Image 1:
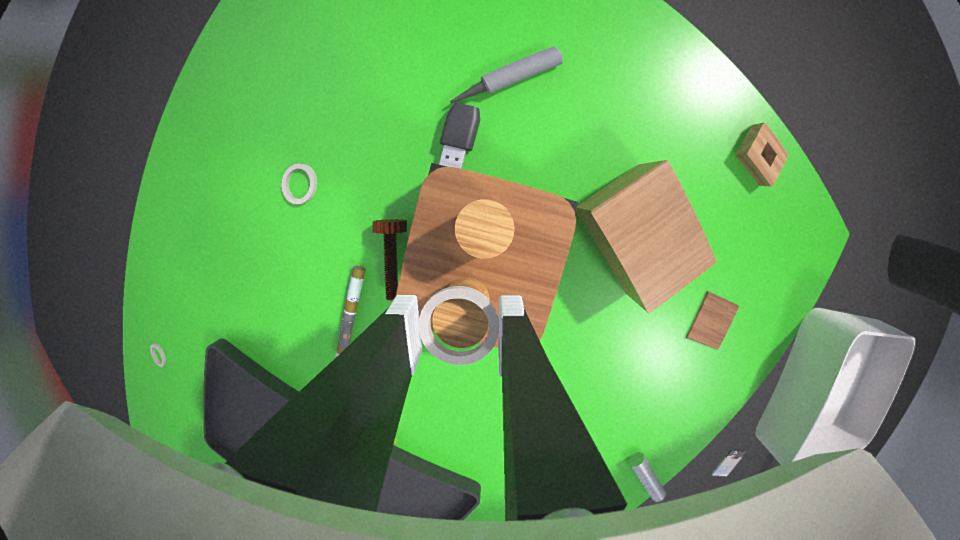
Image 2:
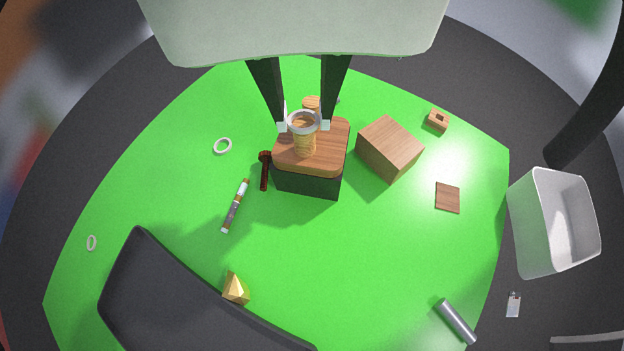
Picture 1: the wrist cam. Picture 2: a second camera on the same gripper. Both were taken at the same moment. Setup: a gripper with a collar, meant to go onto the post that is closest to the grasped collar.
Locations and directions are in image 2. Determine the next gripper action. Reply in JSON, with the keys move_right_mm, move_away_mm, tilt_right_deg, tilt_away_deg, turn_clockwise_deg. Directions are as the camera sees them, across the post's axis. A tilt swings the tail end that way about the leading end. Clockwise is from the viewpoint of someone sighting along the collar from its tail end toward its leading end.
{"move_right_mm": 0.0, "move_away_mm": 0.0, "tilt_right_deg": 0, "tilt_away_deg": 0, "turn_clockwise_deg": 0}
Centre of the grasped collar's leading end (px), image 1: (459, 324)
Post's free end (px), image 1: (460, 321)
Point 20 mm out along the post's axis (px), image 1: (453, 344)
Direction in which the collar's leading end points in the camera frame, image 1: [0.02, -0.16, 0.99]
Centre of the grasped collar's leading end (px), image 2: (303, 123)
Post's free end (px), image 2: (303, 125)
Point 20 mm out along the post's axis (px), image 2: (302, 105)
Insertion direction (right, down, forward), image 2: [0.01, 0.54, 0.84]
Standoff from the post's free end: 2.1 mm
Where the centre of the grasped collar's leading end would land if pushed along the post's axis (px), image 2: (303, 125)
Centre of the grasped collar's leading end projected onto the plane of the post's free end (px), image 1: (460, 322)
